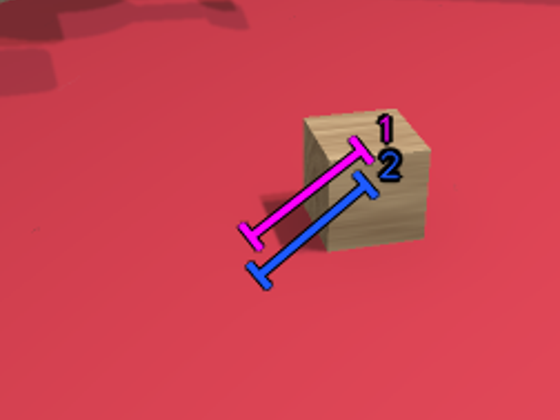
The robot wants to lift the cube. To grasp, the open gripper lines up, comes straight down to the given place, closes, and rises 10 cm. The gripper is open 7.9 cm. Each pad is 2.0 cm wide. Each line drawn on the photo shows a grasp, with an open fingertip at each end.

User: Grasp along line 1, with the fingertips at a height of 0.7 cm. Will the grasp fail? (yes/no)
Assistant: yes
